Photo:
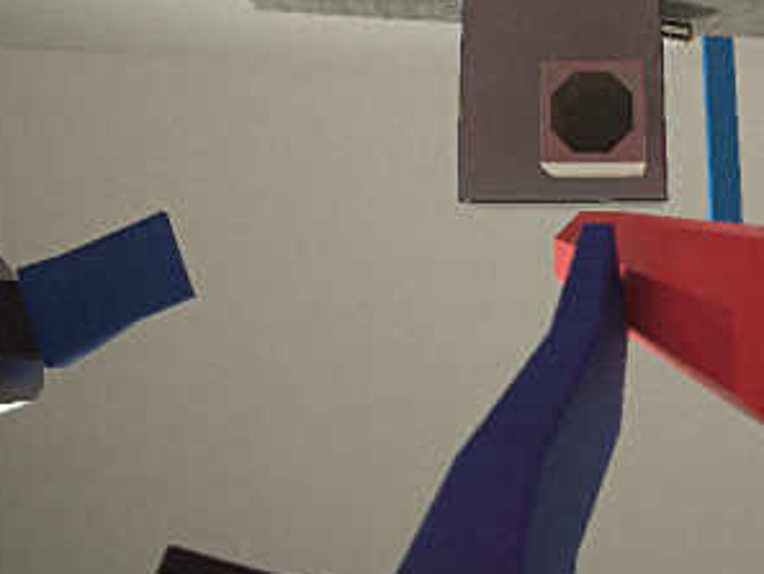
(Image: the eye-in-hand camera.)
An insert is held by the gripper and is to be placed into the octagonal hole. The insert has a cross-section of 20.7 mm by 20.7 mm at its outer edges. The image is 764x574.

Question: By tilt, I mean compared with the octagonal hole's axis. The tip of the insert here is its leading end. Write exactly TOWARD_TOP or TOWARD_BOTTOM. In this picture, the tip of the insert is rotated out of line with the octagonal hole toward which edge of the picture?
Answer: TOWARD_TOP
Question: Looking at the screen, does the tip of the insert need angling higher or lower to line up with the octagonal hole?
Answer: Lower
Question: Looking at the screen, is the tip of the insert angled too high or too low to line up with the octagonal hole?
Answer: Too high
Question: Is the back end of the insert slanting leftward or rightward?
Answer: It slants rightward.
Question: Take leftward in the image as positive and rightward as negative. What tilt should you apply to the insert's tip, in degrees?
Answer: -14°
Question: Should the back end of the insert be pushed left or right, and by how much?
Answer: Left, 14°
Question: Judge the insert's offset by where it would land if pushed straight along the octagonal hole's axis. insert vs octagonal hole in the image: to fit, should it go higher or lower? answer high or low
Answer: high
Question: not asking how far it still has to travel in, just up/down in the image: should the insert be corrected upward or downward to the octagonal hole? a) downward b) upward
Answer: b
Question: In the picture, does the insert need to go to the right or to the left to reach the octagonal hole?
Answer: It needs to go to the left.
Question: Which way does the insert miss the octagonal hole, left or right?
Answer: right
